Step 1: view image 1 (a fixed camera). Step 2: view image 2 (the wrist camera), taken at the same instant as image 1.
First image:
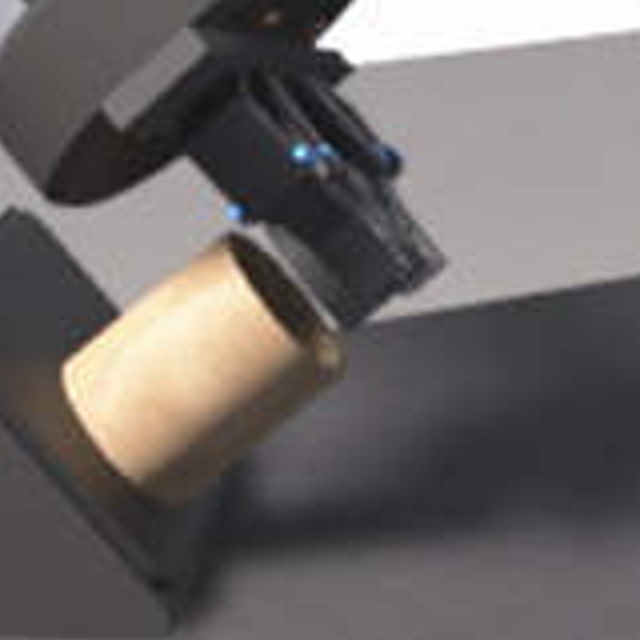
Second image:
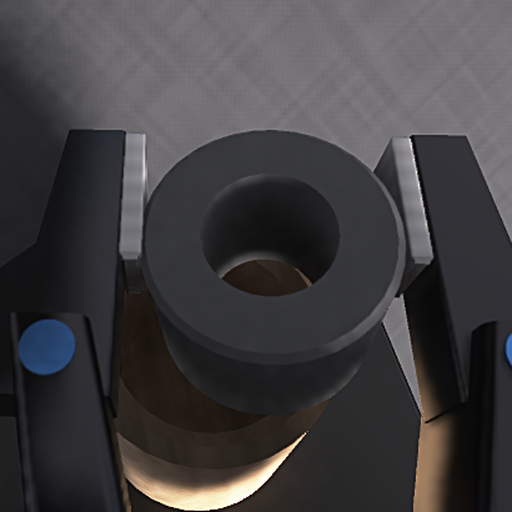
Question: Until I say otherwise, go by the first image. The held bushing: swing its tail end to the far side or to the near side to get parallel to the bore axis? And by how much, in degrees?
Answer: 6 degrees to the near side

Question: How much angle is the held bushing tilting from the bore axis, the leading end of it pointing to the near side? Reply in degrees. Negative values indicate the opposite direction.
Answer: 6

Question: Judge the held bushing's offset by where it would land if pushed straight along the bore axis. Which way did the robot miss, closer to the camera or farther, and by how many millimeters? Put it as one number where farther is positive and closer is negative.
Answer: -6.1 mm

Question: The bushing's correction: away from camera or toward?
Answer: Away from the camera.
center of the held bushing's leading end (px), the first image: (307, 279)
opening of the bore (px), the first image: (286, 302)
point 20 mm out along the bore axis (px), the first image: (370, 233)
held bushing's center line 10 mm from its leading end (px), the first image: (350, 244)
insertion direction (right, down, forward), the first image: [-0.75, 0.62, 0.22]
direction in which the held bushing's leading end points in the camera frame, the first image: [-0.77, 0.63, 0.11]
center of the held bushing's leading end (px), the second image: (264, 308)
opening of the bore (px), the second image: (208, 328)
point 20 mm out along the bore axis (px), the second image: (219, 256)
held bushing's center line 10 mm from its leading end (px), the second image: (266, 272)
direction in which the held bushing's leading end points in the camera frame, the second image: [0.10, 0.50, 0.86]
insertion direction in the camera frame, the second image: [-0.01, 0.51, 0.86]
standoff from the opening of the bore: 7.0 mm
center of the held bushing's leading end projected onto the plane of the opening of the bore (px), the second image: (257, 329)
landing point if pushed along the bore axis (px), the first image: (277, 303)
